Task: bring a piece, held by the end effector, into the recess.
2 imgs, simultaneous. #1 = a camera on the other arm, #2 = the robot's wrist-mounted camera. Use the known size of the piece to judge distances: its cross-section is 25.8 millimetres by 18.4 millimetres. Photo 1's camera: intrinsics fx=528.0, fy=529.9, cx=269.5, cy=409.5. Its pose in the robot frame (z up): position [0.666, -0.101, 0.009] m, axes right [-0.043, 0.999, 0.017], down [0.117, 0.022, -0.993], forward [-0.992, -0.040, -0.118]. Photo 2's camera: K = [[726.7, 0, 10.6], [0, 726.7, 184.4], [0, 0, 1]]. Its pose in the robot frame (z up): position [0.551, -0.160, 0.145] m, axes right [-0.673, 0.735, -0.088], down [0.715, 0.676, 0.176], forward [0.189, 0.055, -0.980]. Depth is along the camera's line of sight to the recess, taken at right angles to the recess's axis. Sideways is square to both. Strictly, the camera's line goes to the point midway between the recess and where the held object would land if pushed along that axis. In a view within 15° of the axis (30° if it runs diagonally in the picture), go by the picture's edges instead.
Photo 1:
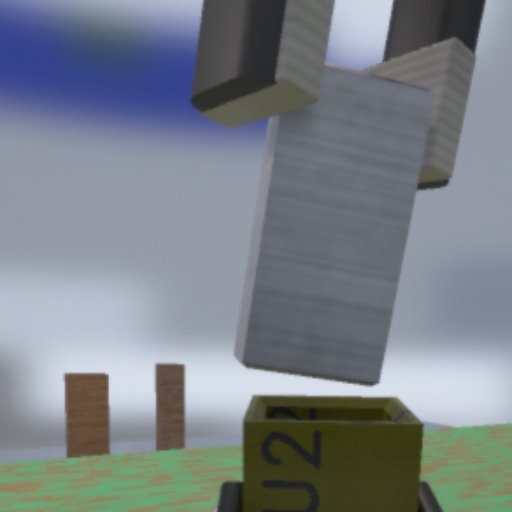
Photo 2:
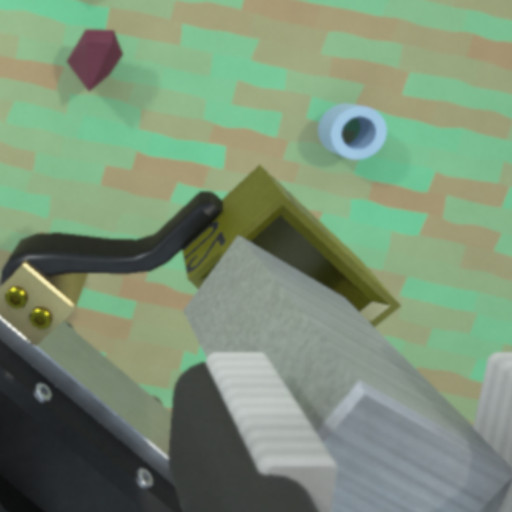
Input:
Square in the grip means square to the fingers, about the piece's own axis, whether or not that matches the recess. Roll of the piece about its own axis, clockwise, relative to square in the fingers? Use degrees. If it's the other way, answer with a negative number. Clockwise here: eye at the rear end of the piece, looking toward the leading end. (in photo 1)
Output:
31
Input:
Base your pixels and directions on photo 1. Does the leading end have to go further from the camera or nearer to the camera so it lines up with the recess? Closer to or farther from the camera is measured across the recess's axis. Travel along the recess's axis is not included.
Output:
further
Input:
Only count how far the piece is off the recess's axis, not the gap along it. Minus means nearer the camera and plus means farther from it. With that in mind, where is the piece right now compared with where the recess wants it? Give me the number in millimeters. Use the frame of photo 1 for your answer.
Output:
-5 mm
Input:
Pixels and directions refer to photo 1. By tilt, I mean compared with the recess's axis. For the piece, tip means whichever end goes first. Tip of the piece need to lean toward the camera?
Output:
No
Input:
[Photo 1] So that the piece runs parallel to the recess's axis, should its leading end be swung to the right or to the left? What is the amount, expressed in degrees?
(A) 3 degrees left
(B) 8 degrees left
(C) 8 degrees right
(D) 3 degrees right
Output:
C
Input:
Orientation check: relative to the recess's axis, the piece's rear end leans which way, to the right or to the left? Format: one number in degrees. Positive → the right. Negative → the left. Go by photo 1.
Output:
8
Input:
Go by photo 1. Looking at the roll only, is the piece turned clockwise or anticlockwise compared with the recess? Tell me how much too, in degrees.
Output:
anticlockwise, 11 degrees
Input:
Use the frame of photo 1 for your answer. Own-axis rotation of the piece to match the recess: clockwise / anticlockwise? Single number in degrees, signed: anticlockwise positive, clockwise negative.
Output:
-11
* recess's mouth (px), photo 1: (328, 407)
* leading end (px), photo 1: (300, 372)
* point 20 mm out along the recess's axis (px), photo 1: (331, 310)
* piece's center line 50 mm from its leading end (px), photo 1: (346, 104)
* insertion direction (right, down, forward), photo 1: [-0.01, 0.98, 0.22]
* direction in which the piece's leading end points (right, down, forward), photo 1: [-0.16, 0.98, 0.15]
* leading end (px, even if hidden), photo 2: (262, 302)
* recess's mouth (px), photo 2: (292, 292)
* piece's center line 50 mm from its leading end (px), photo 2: (388, 472)
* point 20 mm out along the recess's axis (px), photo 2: (316, 335)
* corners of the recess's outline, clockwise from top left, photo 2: (212, 279), (282, 217), (375, 305), (302, 364)
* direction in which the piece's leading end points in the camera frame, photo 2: [0.00, -0.29, 0.96]
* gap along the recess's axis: 8 mm
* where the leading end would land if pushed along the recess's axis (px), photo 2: (256, 287)
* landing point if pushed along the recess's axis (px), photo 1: (300, 411)
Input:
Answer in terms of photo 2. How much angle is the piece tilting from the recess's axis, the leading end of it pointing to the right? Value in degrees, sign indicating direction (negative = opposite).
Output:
-7
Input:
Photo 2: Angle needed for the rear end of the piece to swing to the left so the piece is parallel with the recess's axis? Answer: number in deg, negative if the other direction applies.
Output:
7
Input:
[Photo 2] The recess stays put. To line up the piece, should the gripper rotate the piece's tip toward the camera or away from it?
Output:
Rotate the tip 7° away from the camera.
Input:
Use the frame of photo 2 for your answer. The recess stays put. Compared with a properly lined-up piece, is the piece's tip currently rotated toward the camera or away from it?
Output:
The tip is rotated 7° toward the camera.
